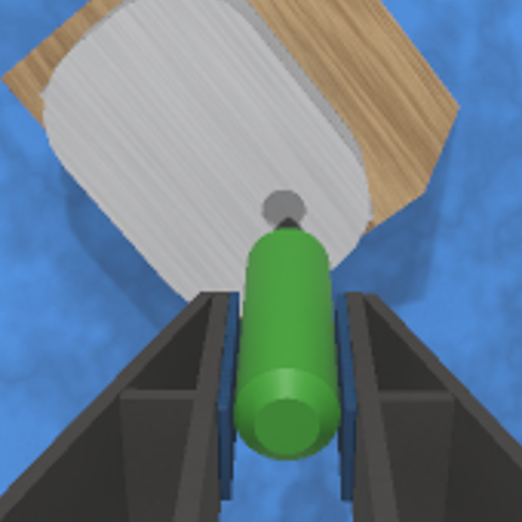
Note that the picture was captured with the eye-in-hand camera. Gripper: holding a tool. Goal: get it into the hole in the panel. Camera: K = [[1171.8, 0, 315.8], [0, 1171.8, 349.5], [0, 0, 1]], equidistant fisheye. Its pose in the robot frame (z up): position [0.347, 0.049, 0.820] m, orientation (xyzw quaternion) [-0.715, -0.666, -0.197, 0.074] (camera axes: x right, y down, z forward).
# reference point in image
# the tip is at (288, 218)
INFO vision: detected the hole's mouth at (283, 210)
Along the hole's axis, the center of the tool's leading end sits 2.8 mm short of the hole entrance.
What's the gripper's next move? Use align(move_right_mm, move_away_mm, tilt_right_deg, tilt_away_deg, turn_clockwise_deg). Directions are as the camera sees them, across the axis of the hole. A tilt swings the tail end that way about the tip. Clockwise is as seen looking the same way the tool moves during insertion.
align(-0.7, -0.1, 0, 0, 0)

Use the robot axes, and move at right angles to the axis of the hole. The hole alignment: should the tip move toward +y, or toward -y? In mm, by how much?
-y, 0.7 mm

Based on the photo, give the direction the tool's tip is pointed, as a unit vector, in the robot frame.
[-0.29, 0.36, -0.89]

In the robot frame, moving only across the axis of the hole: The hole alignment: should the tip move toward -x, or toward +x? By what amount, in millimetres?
-x, 0.2 mm

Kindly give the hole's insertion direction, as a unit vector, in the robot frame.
[-0.29, 0.36, -0.89]

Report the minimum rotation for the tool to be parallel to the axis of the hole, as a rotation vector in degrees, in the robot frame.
[0, 0, 0]
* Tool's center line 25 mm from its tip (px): (287, 295)
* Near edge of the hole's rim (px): (283, 189)
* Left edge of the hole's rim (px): (261, 209)
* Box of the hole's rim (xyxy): [261, 189, 305, 230]
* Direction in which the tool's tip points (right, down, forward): [-0.02, -0.46, 0.89]
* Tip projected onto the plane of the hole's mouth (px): (288, 211)
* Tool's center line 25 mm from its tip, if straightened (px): (287, 295)
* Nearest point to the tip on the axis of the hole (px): (283, 217)
